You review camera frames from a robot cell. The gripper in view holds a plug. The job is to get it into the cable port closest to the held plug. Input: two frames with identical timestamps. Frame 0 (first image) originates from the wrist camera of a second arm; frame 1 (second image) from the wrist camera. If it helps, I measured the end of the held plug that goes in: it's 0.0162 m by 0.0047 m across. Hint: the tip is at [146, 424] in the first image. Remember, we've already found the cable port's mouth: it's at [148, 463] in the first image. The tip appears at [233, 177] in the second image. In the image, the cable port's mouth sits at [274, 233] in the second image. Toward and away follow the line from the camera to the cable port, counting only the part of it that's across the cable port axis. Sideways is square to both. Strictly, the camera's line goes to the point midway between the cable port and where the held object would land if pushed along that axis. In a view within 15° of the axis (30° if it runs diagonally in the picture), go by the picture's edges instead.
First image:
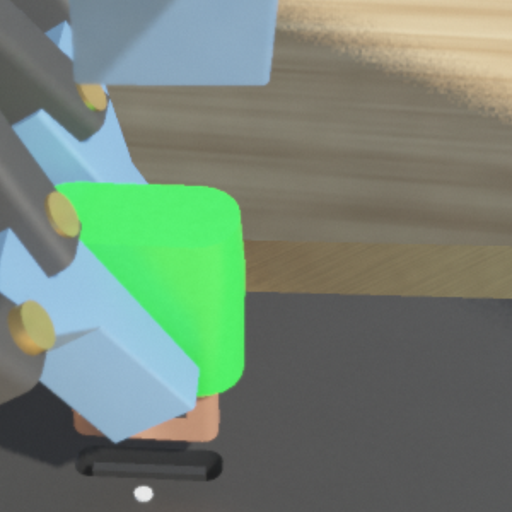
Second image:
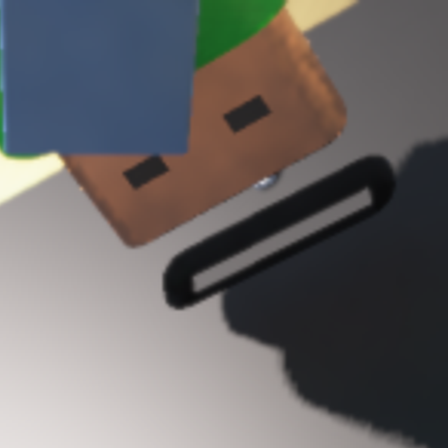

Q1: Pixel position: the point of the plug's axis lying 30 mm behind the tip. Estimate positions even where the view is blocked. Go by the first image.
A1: [135, 223]
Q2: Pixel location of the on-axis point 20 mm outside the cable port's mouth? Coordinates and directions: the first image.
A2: [141, 320]
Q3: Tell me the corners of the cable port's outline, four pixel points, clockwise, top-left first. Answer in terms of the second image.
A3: [159, 261], [386, 144], [400, 202], [166, 319]
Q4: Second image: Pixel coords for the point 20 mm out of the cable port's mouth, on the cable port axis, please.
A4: [116, 20]
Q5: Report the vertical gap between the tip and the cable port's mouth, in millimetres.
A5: 6 mm
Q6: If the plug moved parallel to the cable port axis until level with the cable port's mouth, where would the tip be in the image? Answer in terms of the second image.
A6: [274, 233]
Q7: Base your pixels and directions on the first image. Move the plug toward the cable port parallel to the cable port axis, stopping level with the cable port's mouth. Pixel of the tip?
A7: [148, 463]
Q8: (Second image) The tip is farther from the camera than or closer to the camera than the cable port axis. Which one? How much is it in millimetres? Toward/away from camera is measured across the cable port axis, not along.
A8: 0 mm
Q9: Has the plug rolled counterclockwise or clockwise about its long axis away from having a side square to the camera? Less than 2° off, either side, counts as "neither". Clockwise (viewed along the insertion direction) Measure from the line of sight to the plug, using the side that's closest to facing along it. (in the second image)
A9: clockwise
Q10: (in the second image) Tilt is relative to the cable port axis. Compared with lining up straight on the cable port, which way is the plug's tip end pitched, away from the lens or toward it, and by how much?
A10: Toward the lens, 9°
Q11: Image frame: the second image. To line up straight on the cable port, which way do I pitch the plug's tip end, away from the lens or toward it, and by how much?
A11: Away from the lens, 9°
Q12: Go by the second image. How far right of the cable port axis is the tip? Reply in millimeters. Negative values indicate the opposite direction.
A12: 0
